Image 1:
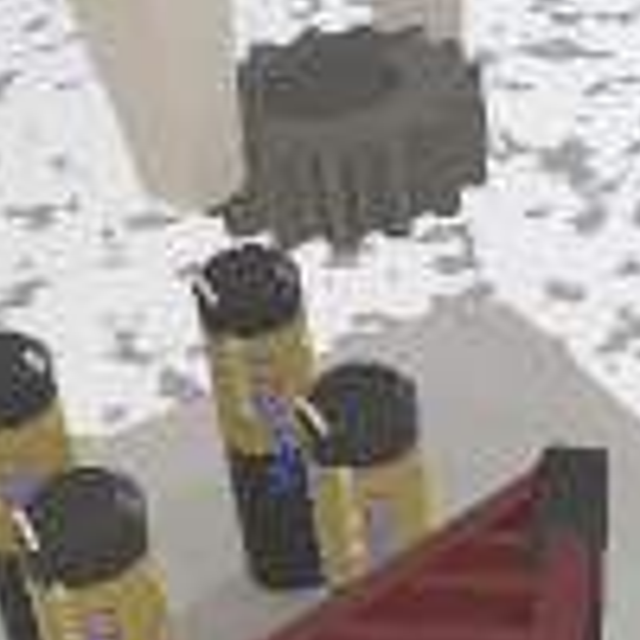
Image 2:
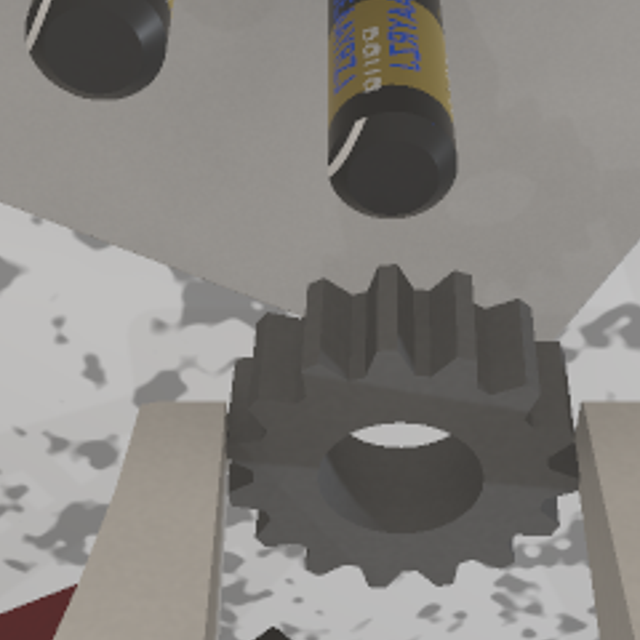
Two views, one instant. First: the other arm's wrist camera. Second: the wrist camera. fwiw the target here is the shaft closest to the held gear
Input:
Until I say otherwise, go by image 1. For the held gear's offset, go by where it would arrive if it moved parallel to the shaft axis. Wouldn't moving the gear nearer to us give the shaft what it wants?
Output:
No

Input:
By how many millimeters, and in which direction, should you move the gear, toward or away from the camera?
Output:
2.3 mm away from the camera

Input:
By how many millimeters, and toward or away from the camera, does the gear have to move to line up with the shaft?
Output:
2.3 mm away from the camera.

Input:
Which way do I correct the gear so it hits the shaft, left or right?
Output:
left

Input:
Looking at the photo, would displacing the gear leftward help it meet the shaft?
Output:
Yes

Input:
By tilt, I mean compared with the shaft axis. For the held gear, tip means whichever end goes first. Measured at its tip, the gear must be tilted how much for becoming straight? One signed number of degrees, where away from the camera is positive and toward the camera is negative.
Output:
-2°

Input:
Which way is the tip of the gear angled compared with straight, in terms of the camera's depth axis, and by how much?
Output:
Away from the camera, 2°
